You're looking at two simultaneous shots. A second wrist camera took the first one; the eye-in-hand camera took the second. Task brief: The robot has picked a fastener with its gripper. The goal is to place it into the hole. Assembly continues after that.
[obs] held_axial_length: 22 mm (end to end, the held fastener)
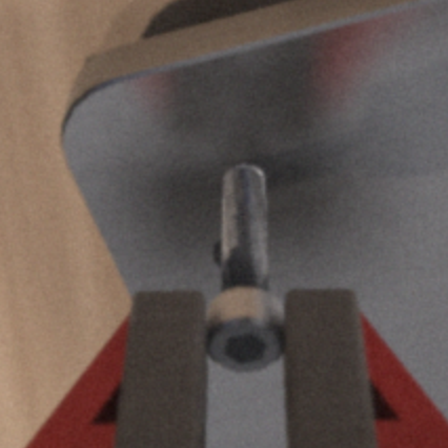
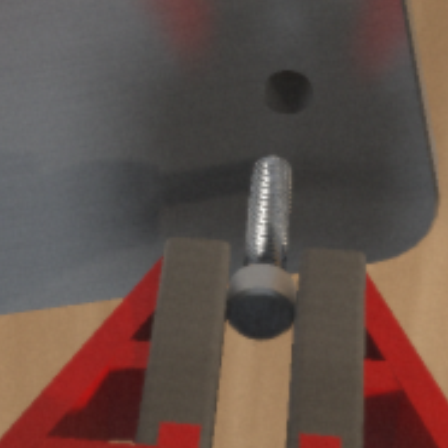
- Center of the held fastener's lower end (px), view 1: [244, 180]
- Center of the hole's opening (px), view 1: [236, 253]
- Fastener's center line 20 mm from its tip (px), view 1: [245, 331]
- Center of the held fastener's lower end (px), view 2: [272, 172]
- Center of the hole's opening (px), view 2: [287, 92]
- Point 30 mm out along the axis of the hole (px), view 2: [271, 303]
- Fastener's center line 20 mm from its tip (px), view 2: [261, 303]
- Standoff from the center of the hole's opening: 0.2 mm
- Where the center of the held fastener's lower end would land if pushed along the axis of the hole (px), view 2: [272, 171]
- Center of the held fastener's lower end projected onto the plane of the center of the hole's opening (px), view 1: [244, 179]
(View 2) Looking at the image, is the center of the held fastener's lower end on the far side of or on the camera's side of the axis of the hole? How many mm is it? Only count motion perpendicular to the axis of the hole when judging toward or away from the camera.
Far side, 9.1 mm
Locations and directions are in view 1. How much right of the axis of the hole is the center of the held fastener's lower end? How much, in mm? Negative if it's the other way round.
0.8
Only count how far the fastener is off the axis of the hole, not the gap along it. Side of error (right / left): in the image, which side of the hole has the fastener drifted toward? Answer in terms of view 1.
Right
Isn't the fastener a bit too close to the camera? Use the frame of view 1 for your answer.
Yes
